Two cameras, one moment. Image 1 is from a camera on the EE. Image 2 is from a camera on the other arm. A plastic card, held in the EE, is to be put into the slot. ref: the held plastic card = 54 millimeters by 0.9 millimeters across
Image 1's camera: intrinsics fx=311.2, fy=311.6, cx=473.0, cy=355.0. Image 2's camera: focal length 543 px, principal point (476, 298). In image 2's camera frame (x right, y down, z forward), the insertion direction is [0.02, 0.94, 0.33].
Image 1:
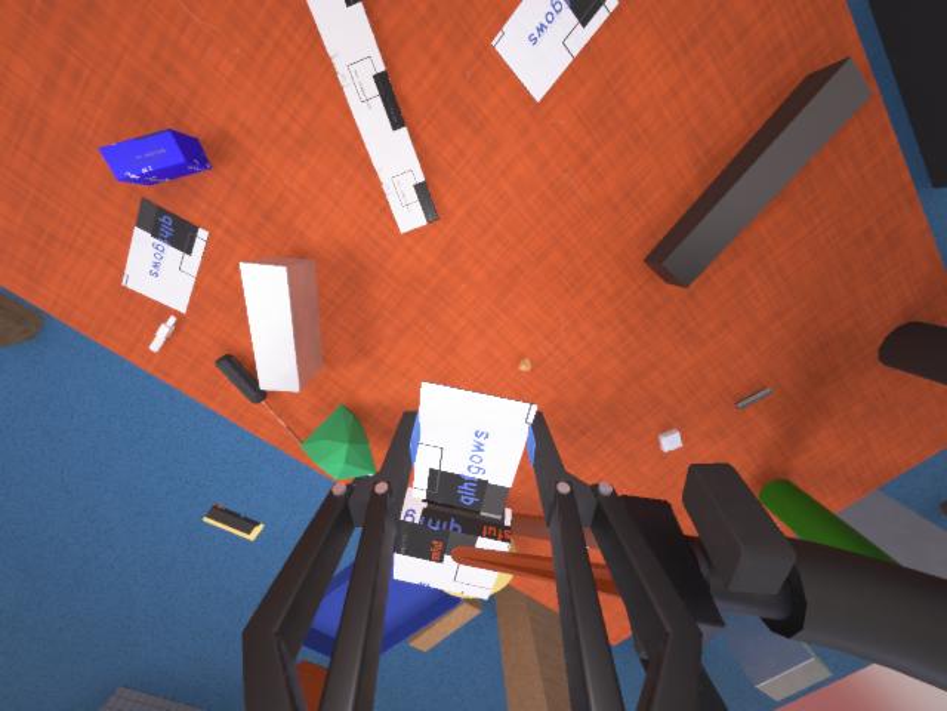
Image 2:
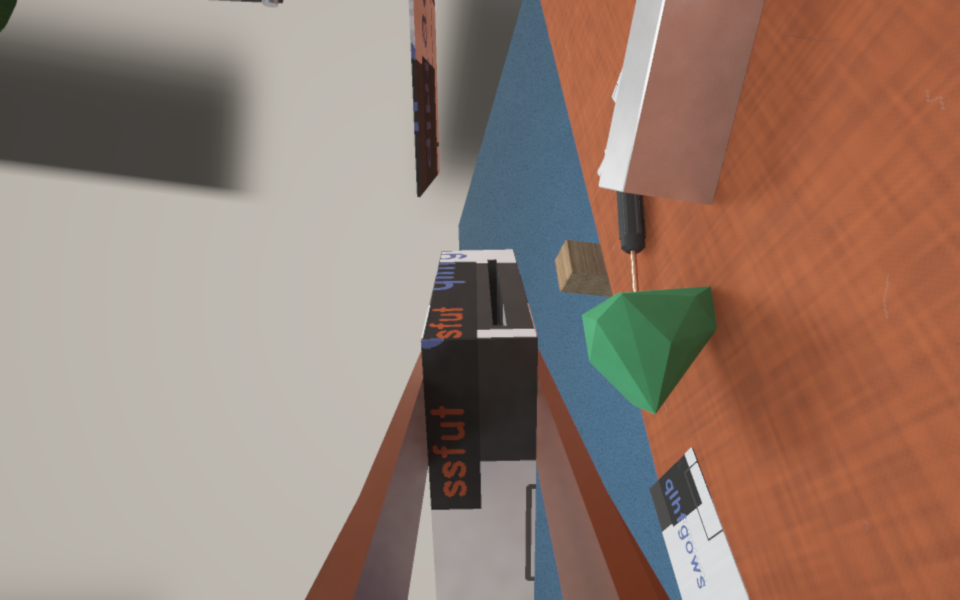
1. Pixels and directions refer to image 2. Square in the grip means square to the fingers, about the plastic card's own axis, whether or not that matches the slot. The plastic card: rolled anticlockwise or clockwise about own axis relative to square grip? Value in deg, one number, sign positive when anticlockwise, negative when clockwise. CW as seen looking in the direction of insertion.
-8

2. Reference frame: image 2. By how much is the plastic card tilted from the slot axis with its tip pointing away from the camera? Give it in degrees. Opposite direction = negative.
-1

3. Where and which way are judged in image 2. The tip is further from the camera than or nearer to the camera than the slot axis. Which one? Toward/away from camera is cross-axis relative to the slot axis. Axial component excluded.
further

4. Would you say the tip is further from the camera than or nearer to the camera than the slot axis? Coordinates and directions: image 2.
further

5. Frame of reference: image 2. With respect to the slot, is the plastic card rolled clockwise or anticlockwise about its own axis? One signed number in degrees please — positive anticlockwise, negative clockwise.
-1
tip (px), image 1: (456, 505)
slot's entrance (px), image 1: (461, 508)
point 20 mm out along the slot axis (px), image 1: (466, 490)
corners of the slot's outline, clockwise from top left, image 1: (422, 497), (501, 515), (501, 519), (421, 501)
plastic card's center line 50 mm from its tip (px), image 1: (468, 447)
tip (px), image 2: (430, 183)
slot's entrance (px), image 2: (495, 286)
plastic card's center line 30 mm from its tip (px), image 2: (426, 57)
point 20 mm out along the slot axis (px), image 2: (494, 212)
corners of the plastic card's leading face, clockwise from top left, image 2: (436, 173), (439, 173), (421, 196), (417, 196)
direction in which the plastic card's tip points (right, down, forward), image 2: [0.01, 0.95, 0.31]
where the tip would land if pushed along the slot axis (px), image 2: (435, 282)
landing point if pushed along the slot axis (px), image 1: (451, 530)
